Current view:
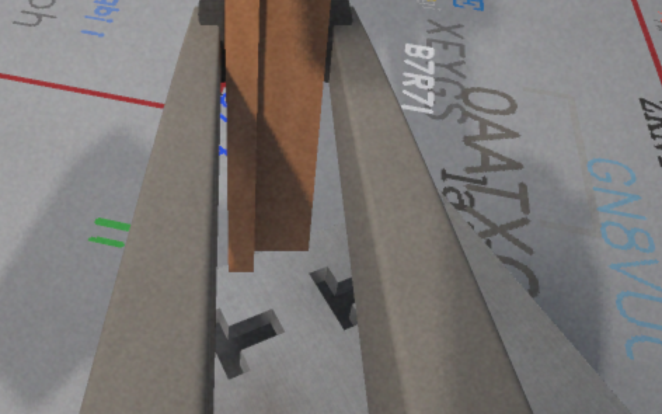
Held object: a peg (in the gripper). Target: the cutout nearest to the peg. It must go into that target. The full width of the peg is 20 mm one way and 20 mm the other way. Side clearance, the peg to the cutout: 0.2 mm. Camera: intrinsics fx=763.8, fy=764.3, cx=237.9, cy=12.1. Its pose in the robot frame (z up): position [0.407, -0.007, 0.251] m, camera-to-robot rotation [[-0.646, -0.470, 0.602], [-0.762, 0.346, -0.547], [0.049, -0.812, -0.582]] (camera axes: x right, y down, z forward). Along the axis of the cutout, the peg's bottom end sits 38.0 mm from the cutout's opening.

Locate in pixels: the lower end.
(268, 238)
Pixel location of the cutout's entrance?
(246, 333)
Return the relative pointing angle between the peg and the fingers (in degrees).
90°
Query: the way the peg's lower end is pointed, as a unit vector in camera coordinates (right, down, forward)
[0.00, 0.80, 0.59]
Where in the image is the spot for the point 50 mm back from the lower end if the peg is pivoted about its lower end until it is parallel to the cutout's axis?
(284, 90)
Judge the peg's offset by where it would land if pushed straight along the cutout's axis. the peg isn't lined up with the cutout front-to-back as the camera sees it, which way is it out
back, away from the camera
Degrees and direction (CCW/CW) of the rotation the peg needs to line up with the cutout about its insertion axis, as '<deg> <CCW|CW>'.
25 CCW
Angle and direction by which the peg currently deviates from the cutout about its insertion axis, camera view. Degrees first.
25° clockwise
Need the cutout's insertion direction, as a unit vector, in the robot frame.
[0.00, 0.00, -1.00]
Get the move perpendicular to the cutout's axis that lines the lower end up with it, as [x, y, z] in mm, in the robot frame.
[0.0, 4.5, 0.0]
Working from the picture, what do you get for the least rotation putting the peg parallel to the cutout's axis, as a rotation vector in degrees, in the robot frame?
[3, -1, 0]
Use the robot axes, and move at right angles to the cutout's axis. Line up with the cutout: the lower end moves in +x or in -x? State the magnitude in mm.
0.0 mm
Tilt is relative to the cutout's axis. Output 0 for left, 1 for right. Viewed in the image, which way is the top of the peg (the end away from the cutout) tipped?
0
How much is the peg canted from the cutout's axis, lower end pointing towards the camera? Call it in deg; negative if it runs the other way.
-1
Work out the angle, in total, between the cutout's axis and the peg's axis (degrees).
3°
